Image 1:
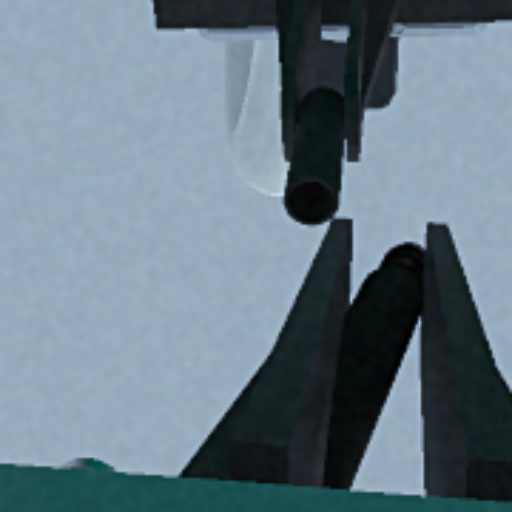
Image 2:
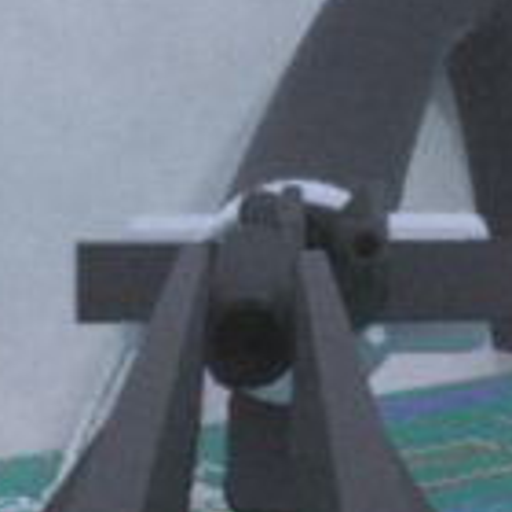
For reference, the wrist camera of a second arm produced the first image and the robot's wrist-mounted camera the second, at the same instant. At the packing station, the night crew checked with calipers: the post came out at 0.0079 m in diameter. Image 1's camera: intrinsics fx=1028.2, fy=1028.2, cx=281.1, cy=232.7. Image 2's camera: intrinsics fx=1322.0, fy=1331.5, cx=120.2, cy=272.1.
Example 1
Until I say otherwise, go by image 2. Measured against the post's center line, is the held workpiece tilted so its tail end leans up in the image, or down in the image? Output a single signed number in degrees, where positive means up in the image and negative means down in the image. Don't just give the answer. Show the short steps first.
Leading end at (253, 260)
30 mm back along its center line: (250, 314)
If it were straight, that would be at (305, 286)
The difference has a component of 28.0 px down in the image
At about 8.3 px/mm, that's 28.0 / 8.3 = 3.4 mm
Its tail end leans asin(3.4 / 30) = 7° that way, so its leading end points up in the image
Answer: -7
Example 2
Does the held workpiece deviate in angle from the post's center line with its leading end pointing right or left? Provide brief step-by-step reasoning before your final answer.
Leading end at (253, 260)
30 mm back along its center line: (250, 314)
If it were straight, that would be at (305, 286)
The difference has a component of 52.5 px left
At about 8.16 px/mm, that's 52.5 / 8.16 = 6.4 mm
Its tail end leans asin(6.4 / 30) = 12° that way, so its leading end points right
Answer: Right
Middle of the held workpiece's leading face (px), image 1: (311, 201)
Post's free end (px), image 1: (410, 259)
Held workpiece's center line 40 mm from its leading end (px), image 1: (322, 114)
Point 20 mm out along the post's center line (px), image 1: (432, 213)
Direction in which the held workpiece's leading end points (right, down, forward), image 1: [-0.09, 0.50, -0.86]
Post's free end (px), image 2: (364, 246)
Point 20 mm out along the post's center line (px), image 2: (405, 259)
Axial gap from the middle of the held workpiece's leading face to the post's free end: 20.0 mm
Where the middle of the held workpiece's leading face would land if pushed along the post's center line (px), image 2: (226, 246)
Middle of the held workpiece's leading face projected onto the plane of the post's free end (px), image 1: (278, 244)
